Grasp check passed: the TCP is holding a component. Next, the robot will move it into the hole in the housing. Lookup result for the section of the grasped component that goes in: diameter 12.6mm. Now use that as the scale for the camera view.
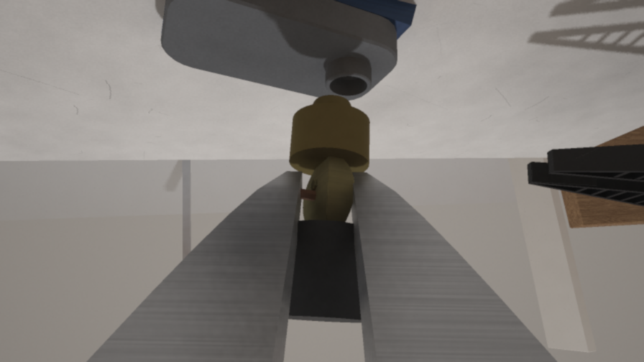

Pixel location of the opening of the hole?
[348, 86]

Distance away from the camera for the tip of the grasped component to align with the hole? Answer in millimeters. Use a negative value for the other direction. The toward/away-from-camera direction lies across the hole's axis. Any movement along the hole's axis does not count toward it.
7.5

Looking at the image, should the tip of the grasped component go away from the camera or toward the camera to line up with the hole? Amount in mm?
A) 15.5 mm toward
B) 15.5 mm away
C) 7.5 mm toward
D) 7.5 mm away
D

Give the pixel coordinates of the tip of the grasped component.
[332, 104]

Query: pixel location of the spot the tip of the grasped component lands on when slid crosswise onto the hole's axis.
[348, 115]

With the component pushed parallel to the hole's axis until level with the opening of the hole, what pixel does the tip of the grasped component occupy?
[332, 74]

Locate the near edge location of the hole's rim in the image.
[348, 76]

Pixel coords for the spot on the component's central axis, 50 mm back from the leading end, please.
[324, 258]

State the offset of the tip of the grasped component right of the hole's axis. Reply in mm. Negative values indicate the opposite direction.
-5.4

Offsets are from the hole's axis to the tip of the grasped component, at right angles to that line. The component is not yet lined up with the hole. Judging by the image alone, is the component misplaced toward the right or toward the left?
Toward the left

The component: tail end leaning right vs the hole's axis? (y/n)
no

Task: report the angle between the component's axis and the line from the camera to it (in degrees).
60 degrees

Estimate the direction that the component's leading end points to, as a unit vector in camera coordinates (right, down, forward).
[0.05, -0.94, 0.34]
